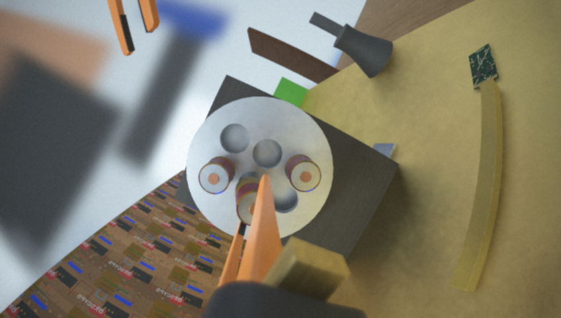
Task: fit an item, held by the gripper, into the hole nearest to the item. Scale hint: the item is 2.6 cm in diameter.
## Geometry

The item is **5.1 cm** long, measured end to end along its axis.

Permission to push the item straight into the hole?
Not yet. Swing the item's back end 7° left and 4° to the far side, pivoting on its tip. Move the item 1.8 mm right and 2.1 mm to the near side. Then push it straight in.
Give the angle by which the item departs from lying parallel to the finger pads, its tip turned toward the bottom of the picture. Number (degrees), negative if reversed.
+9
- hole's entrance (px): (252, 185)
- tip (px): (249, 190)
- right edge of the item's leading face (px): (264, 192)
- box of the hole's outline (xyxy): [237, 171, 267, 199]
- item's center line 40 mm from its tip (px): (254, 204)
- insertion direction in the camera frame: [-0.06, -0.14, 0.99]
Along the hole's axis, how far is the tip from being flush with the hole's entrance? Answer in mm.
Unclear from this far: roughly 0 to 22 mm. A closer look would settle it.
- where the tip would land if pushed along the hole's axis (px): (250, 187)
